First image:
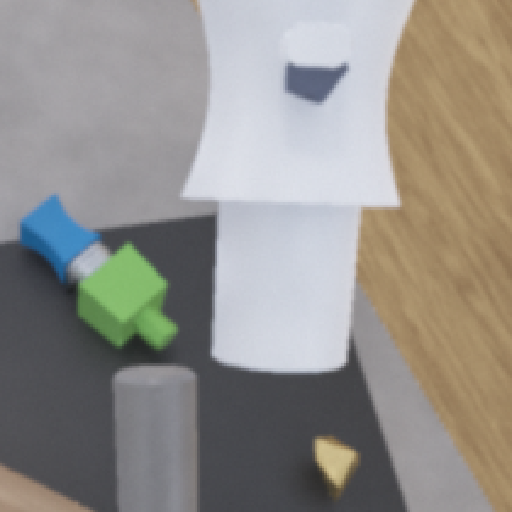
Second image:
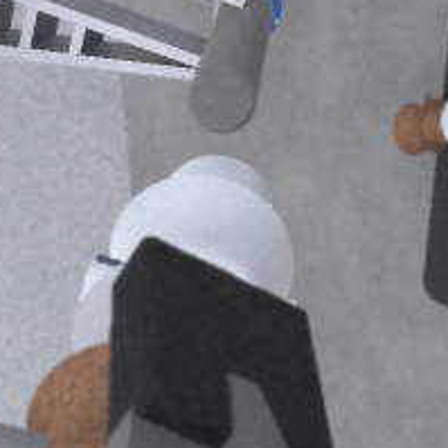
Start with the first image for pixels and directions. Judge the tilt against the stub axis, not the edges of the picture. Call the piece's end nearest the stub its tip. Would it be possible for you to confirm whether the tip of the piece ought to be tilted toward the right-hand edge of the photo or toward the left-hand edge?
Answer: It ought to be tilted toward the right-hand edge.
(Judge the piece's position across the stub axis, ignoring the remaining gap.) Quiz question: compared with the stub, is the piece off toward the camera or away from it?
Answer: Away from it
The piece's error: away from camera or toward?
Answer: Away from the camera.
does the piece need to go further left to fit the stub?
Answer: yes
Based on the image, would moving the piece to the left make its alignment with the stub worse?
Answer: No
